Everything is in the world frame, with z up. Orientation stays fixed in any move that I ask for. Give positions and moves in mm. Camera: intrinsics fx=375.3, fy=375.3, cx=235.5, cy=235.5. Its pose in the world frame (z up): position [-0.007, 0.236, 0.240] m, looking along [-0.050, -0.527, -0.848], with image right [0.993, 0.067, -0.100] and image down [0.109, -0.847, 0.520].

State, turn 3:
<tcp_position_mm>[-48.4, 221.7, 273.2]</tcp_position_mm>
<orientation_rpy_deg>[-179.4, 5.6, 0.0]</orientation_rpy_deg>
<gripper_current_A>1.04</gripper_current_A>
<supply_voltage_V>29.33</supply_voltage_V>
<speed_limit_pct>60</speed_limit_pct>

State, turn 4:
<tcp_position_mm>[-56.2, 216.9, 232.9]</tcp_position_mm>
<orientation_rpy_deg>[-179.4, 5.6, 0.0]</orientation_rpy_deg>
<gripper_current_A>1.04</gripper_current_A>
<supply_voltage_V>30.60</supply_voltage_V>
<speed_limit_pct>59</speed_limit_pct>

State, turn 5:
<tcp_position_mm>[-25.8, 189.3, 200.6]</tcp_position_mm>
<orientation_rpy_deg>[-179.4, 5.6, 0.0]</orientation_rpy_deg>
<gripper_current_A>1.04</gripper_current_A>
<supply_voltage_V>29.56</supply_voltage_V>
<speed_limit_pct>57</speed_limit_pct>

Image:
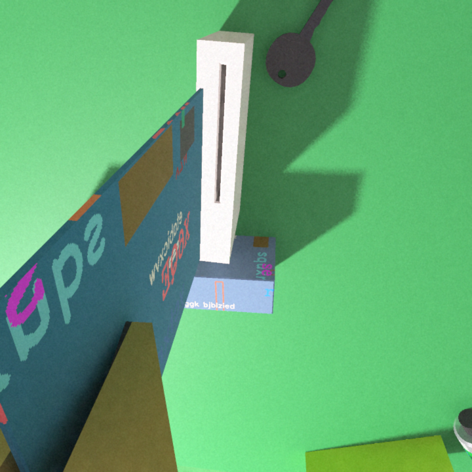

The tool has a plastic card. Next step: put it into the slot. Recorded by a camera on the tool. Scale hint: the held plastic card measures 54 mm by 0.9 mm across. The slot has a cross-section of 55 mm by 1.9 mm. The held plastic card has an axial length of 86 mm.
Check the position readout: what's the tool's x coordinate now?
-25.8
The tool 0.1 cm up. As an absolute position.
[-25.8, 189.3, 201.6]
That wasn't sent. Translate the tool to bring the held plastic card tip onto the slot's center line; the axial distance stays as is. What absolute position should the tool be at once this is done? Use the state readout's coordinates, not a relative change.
[-25.8, 189.0, 200.6]
